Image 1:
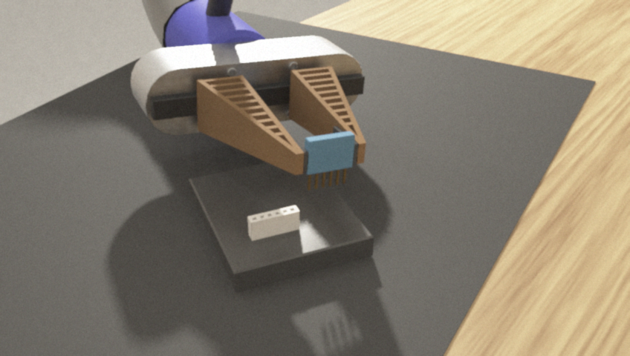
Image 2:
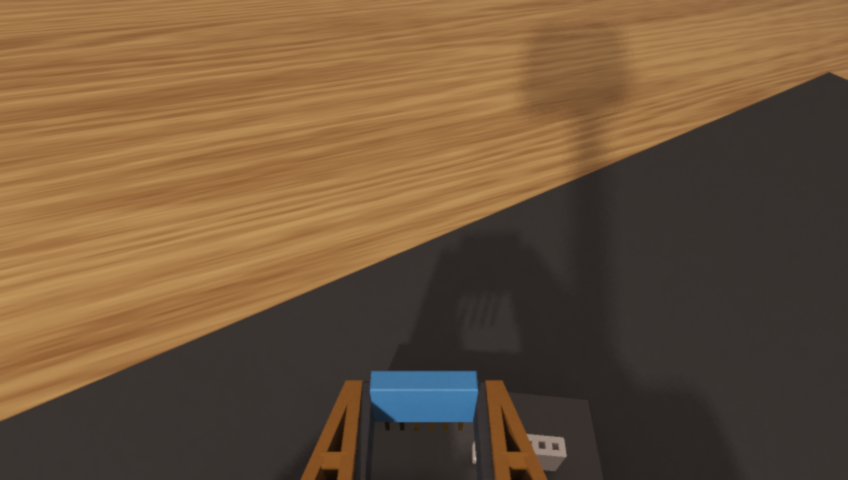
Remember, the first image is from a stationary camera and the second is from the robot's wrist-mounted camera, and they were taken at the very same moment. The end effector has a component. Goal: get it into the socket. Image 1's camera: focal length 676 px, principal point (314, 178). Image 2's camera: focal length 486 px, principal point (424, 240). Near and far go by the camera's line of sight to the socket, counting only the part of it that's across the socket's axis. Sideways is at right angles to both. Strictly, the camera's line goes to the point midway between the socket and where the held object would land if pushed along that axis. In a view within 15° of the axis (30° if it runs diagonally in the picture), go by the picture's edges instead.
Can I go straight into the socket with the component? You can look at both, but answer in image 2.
No. Swing the component's top 3.8° right and 3.5° farther from the camera, pivoting on its bottom. Twist it 3.4° clockwise, as seen from its top. Move the component 23.5 mm right and 10.7 mm farther from the camera. Then push it straight in.
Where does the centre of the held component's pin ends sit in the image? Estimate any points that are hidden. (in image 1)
(326, 186)
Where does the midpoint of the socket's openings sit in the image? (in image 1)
(273, 213)
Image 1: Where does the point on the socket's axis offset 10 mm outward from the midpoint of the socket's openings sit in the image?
(272, 194)
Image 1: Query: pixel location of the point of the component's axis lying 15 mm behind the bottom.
(328, 156)
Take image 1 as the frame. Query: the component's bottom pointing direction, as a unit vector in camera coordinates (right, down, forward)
[-0.06, 0.88, 0.48]
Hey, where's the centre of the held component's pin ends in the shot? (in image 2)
(424, 428)
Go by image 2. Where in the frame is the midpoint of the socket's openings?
(521, 443)
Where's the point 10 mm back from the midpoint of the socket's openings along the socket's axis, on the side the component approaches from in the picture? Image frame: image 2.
(531, 426)
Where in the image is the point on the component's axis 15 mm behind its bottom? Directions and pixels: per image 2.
(424, 401)
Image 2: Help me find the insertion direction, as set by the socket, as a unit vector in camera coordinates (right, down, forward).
[-0.09, 0.70, 0.71]
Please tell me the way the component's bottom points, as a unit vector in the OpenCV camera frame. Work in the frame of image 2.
[0.00, 0.68, 0.73]
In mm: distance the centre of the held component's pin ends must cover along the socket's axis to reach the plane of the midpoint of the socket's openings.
6.9 mm
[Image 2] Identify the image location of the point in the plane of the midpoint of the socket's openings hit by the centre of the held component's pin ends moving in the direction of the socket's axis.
(421, 440)
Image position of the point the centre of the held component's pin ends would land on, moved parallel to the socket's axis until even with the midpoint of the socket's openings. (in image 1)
(326, 199)
